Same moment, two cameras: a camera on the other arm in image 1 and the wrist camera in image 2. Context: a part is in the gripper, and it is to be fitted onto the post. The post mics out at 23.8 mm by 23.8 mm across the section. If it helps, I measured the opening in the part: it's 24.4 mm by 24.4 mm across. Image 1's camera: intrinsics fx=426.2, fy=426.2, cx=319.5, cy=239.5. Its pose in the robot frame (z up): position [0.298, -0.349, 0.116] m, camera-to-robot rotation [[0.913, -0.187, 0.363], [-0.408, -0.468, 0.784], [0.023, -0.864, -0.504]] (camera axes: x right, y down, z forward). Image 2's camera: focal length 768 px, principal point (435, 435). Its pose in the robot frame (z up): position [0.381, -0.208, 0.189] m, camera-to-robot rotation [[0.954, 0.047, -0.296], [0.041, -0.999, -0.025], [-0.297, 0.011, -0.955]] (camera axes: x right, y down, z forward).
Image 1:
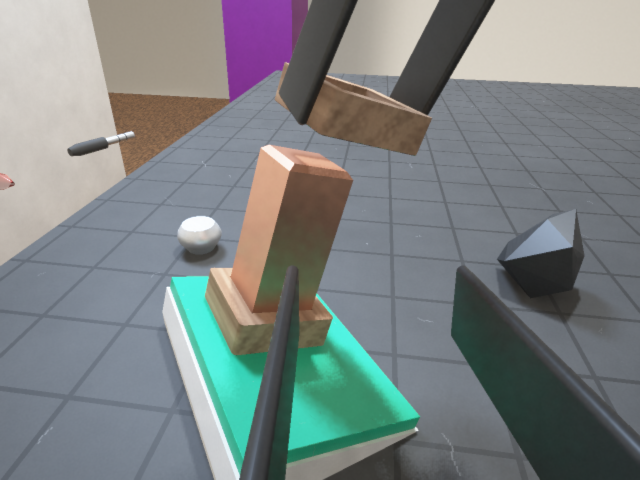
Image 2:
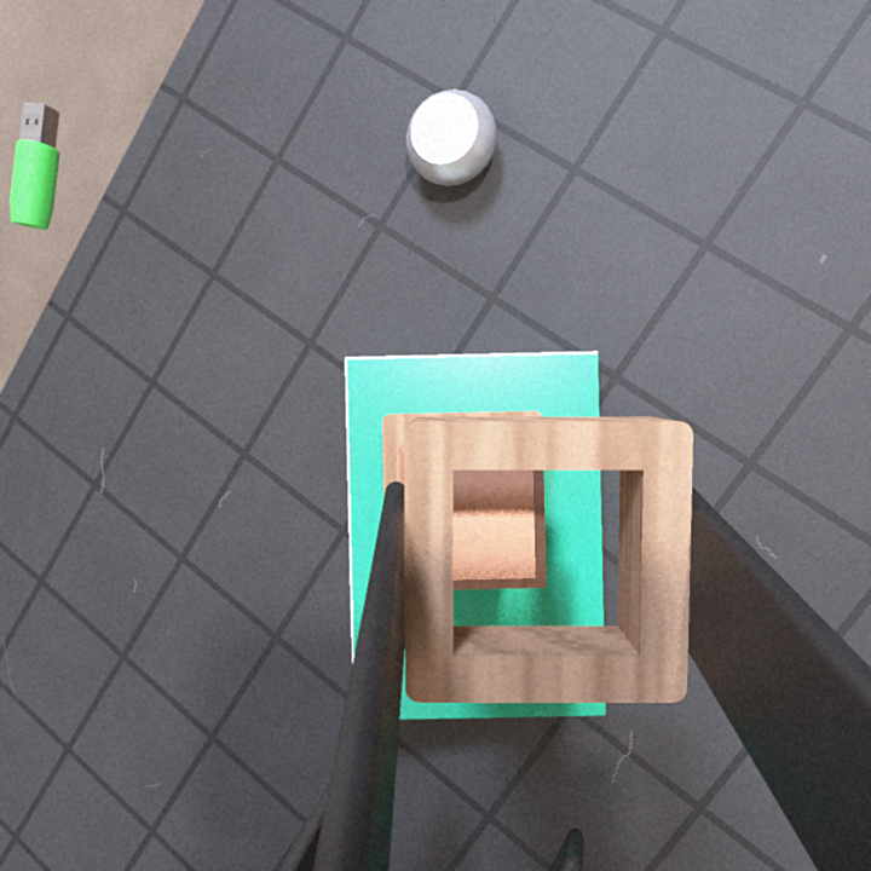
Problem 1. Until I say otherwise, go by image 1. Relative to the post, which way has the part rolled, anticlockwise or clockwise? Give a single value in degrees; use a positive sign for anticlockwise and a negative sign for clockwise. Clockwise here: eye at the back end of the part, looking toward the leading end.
-1
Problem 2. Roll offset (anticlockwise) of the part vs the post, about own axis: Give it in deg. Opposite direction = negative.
-1
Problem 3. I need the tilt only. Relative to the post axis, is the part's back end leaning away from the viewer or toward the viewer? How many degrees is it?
3 degrees toward
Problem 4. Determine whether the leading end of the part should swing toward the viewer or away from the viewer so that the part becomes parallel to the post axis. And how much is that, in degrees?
3 degrees toward
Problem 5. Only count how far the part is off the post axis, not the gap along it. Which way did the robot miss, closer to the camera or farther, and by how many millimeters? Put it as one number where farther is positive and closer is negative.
+2.5 mm
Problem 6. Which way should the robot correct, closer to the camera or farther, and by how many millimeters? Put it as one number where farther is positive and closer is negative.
-2.5 mm
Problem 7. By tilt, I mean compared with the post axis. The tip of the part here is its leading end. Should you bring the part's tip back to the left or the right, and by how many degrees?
The right, 2°
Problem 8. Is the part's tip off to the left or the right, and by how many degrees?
The left, 2°
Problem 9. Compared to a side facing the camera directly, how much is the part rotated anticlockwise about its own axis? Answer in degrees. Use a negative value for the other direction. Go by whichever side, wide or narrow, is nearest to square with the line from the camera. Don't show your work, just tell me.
33
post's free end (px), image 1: (307, 158)
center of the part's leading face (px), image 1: (343, 127)
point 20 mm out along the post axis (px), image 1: (324, 97)
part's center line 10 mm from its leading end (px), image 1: (353, 97)
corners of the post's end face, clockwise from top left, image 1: (269, 144), (319, 153), (347, 171), (294, 163)
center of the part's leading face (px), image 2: (535, 543)
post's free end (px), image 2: (473, 518)
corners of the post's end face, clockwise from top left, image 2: (410, 458), (532, 456), (535, 578), (413, 580)
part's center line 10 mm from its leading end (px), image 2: (544, 559)
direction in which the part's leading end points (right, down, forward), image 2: [0.00, -0.07, 1.00]
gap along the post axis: 1.25 cm
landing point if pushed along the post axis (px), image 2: (525, 532)
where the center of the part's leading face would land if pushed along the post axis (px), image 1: (332, 163)
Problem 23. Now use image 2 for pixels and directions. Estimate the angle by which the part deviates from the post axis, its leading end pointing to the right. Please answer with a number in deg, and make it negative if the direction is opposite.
-1
